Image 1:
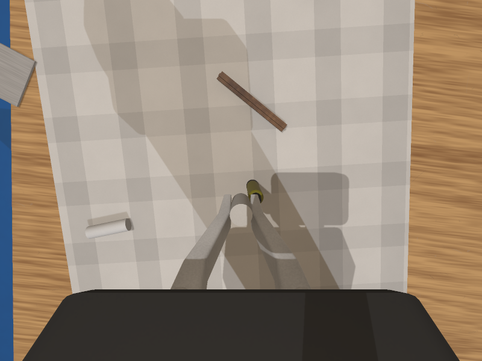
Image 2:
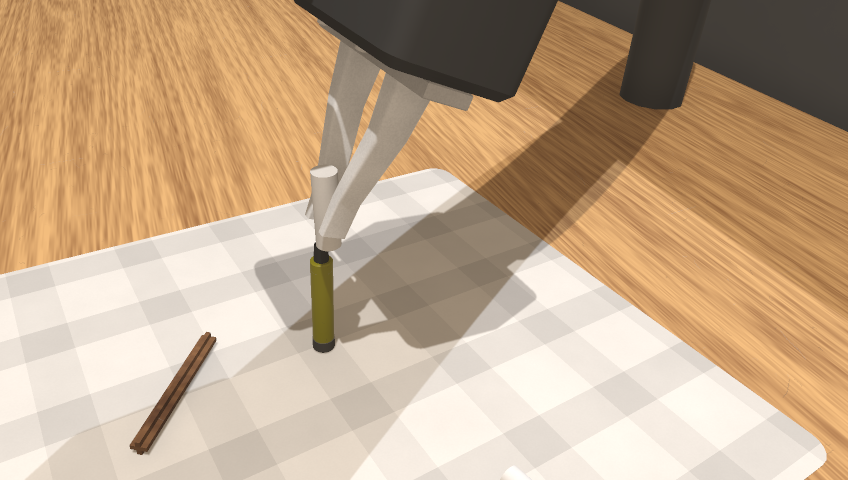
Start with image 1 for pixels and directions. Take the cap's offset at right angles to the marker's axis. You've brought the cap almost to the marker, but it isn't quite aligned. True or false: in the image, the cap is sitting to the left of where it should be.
True
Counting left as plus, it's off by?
10 mm
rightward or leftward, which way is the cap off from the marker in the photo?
leftward
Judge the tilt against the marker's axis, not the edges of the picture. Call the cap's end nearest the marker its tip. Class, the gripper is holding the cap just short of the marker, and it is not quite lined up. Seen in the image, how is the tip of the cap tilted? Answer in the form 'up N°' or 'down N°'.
down 2°
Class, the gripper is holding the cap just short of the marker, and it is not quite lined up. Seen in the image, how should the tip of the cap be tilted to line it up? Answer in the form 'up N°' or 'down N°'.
up 2°
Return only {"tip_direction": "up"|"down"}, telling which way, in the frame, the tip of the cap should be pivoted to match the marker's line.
{"tip_direction": "up"}
